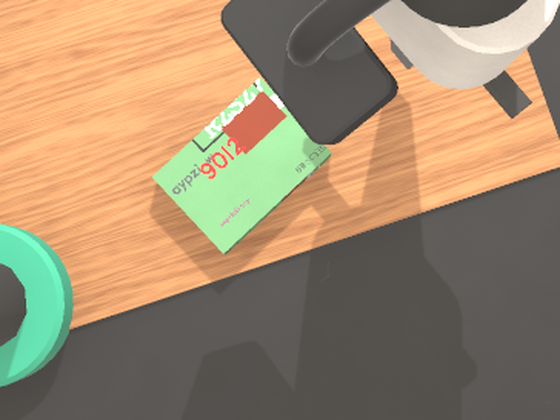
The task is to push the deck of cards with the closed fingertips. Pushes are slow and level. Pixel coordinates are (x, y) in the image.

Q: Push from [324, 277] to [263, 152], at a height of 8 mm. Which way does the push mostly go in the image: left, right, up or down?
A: up

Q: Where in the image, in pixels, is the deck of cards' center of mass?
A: [242, 166]

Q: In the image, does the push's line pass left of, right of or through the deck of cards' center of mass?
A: Right of it

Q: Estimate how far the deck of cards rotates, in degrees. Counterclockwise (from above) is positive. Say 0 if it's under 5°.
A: 23
